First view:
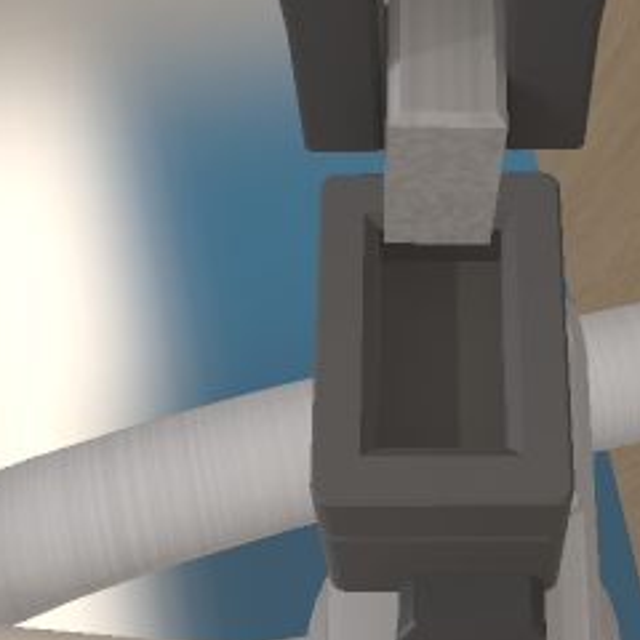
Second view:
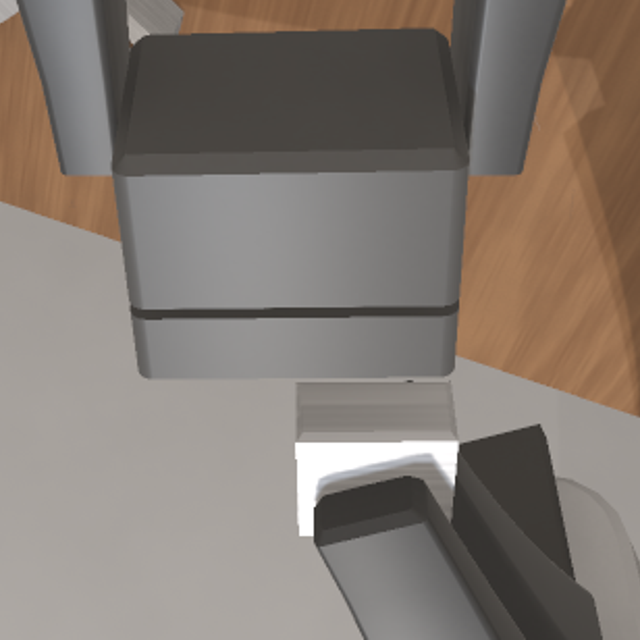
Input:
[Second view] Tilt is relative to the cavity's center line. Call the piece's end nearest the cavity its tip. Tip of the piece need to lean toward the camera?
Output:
No
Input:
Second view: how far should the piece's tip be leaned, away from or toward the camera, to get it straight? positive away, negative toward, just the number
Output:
+3°
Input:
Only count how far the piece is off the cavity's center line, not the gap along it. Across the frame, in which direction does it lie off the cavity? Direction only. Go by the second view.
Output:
right
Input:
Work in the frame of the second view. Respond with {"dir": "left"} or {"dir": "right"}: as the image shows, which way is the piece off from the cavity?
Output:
{"dir": "right"}
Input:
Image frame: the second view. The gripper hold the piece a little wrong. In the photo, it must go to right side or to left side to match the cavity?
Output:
Left side
